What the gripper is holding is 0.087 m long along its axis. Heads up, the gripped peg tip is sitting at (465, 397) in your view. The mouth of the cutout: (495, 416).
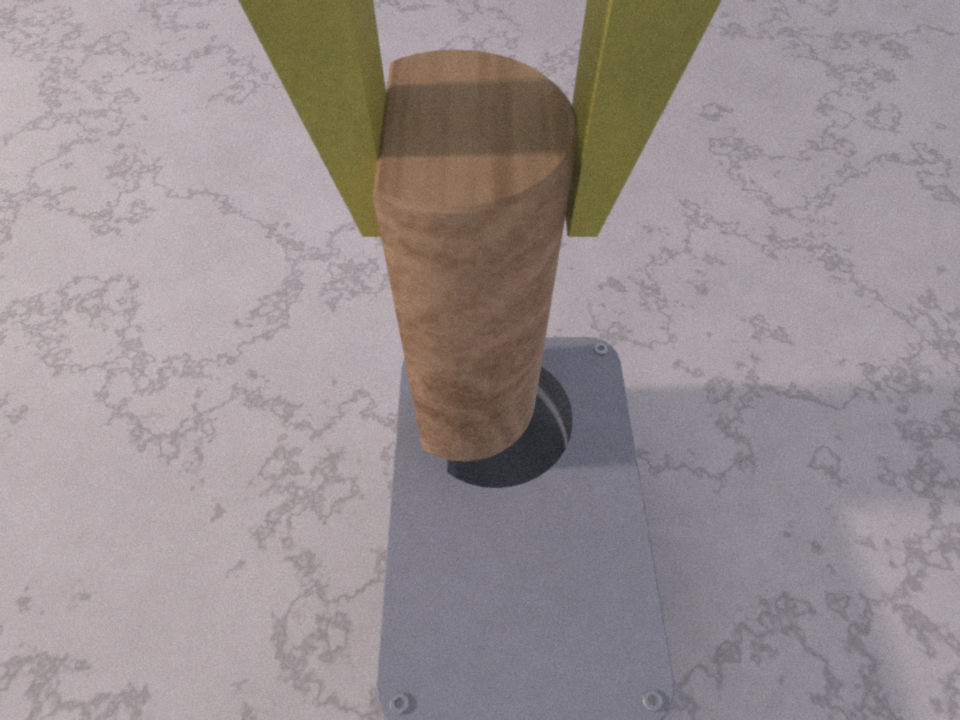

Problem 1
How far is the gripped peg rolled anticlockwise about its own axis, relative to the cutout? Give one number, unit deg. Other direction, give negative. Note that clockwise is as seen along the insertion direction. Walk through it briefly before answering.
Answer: Across its tip, its midline runs from (413, 397) to (517, 397)
Matched to the cutout, that would run from (413, 397) to (517, 396)
So it's rolled about 0°
So: 0

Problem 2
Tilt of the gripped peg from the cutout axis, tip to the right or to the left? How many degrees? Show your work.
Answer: Tip at (465, 397)
50 mm back along its center line: (460, 278)
If it were straight, that would be at (452, 269)
The difference has a component of 7.3 px to the right
At about 4.95 px/mm, that's 7.3 / 4.95 = 1.5 mm
Its upper end leans asin(1.5 / 50) = 2° that way, so its tip points to the left
So: left, 2 degrees

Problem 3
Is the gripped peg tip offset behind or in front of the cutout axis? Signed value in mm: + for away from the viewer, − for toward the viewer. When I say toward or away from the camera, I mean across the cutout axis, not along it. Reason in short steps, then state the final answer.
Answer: Tip at (465, 397), cutout at (495, 416)
Gap along the axis ≈ 7.1 mm
Pushed straight in, it lands at (466, 410)
Its miss has a component of 7.5 px away from the viewer
Scale that way ≈ 3.13 px/mm
Offset = 7.5 / 3.13 = 2.4 mm
So: 2.4

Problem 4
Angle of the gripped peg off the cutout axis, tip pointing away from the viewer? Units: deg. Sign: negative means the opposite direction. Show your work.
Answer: If it were straight, the gripped peg would be seen about 31° from end-on
It's seen about 28° from end-on
Its upper end leans 31 - 28 = 3° toward the viewer, so its tip points away from the viewer
So: 3

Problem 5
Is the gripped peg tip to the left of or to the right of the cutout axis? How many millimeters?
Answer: left, 8.1 mm

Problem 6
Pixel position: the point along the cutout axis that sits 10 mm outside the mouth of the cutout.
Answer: (495, 397)

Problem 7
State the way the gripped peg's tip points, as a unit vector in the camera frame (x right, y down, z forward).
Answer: [0.00, 0.53, 0.85]

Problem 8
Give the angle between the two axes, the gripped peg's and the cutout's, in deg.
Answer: 3 degrees
